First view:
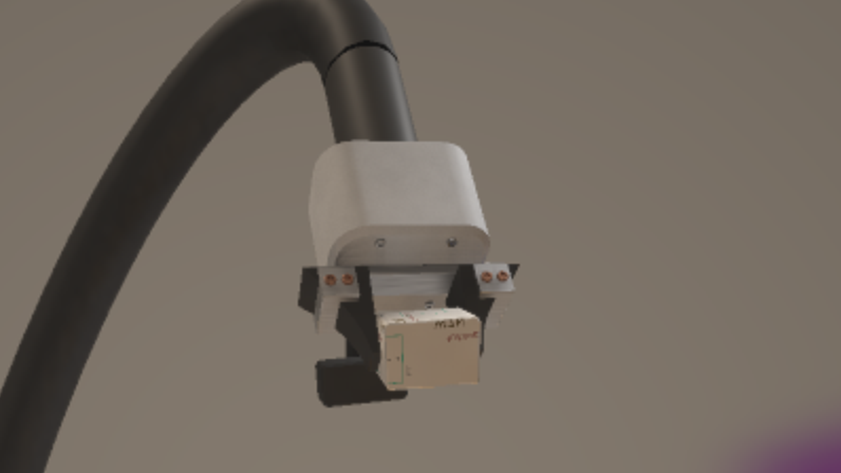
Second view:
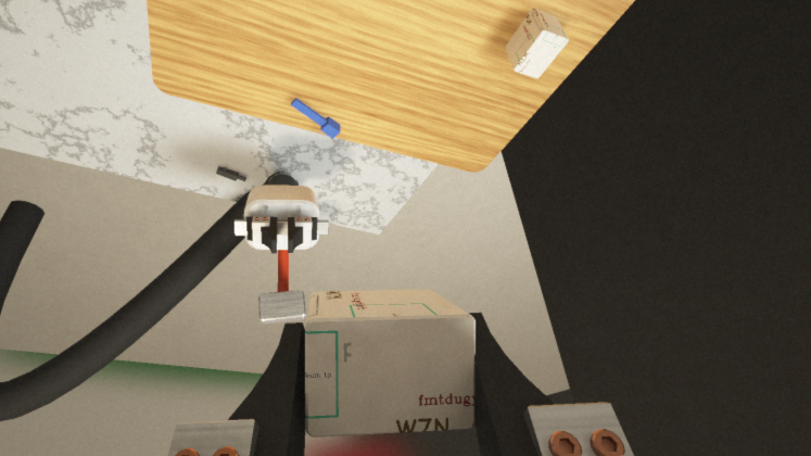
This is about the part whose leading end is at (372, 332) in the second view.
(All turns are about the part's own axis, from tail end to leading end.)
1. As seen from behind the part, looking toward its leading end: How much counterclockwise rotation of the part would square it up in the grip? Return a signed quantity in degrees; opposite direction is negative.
3
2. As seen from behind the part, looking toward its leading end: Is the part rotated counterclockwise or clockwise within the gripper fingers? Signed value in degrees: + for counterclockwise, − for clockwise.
-3
